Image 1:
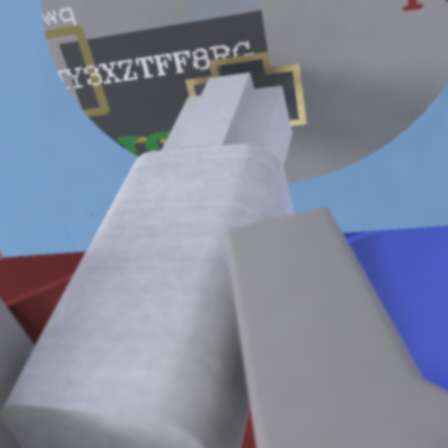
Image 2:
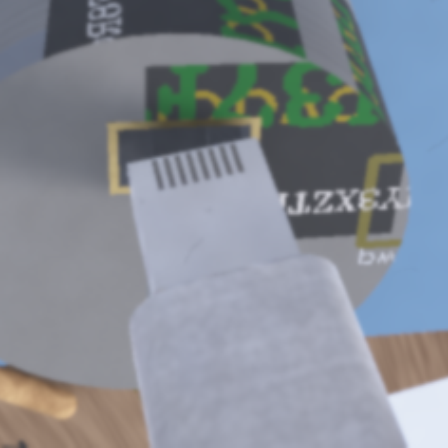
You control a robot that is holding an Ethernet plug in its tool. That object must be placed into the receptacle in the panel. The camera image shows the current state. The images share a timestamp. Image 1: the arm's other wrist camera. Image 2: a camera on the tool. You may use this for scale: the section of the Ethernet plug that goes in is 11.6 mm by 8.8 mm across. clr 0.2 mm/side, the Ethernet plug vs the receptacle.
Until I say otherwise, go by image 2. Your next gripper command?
Tilt the Ethernet plug's rear end 9° left and 4° closer to the camera, pivoting on its tip. Turn it 4° clockwise, as seen from its rear end. Move the Ethernet plug 1 mm left. Then push it straight in.
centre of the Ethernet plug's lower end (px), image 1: (240, 113)
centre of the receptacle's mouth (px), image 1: (246, 102)
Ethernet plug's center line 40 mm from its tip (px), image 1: (138, 382)
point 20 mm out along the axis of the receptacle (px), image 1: (241, 209)
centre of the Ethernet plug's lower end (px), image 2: (193, 173)
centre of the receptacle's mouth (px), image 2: (184, 155)
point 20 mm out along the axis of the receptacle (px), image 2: (197, 337)
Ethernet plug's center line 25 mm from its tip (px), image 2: (269, 428)
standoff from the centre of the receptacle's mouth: 2 mm
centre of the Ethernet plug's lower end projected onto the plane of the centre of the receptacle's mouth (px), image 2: (192, 155)
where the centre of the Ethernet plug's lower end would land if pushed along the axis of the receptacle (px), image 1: (240, 102)
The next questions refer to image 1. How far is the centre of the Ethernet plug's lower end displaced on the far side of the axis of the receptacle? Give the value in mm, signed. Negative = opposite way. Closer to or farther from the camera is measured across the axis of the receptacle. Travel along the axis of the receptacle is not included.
0
